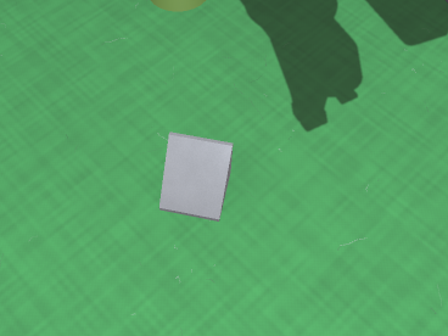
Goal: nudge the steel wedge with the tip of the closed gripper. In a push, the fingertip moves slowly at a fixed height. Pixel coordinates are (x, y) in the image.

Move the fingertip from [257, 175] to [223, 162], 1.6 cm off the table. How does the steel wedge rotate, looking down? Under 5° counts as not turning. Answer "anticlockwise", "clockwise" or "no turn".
anticlockwise
